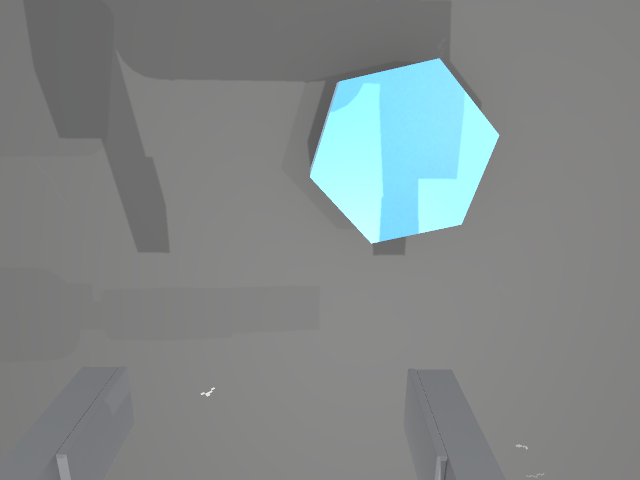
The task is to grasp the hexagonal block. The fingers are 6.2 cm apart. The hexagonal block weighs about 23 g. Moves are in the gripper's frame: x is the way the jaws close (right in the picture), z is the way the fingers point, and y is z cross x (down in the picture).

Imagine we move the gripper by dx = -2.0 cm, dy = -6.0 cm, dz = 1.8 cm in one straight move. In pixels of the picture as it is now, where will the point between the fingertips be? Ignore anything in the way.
(181, 118)

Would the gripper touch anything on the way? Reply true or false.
false
